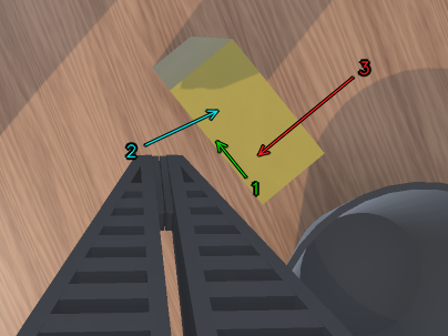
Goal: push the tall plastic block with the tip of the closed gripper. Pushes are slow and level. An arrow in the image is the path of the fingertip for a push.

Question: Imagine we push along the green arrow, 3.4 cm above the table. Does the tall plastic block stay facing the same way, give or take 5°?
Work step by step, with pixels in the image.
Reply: The push goes from [245, 177] to [217, 142].
In the image, it goes mostly up.
The center of mass is at [217, 100]. Projected to the push's height, it's at [210, 94].
The push's line passes left of the center of mass.
Pushing up, left of the center of mass, turns it clockwise.
Answer: No.
